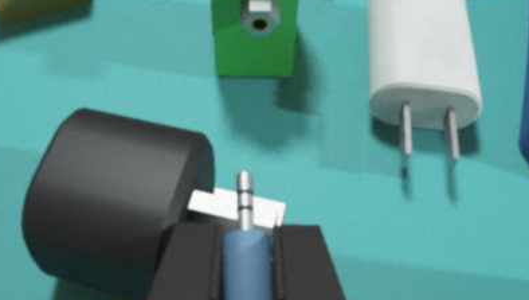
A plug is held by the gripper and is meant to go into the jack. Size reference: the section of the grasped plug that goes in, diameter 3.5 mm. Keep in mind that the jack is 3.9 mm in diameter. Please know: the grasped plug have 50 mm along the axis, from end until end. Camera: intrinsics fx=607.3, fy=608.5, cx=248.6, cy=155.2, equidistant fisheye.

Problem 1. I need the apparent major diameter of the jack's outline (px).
16
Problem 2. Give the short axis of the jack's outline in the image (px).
11
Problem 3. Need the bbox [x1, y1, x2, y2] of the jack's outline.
[251, 18, 267, 30]
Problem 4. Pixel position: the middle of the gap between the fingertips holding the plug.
[247, 254]
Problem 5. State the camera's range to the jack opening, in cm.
15.0 cm
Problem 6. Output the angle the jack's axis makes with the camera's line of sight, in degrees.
44
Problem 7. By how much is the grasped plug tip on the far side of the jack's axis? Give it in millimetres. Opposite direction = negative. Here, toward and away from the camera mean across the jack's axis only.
0
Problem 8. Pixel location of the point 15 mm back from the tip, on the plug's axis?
[246, 243]
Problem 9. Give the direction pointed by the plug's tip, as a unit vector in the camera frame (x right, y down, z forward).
[-0.02, -0.88, 0.48]
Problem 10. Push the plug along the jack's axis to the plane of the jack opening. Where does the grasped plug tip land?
[247, 25]
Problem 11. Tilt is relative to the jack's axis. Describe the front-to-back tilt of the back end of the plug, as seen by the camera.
Leaning away from the camera
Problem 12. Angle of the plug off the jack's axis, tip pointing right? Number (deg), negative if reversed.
-2
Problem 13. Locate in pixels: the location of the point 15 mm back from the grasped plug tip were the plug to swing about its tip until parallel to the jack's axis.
[243, 240]
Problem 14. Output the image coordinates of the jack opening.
[259, 24]
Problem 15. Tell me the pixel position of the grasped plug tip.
[244, 173]
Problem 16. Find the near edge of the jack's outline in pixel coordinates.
[259, 18]
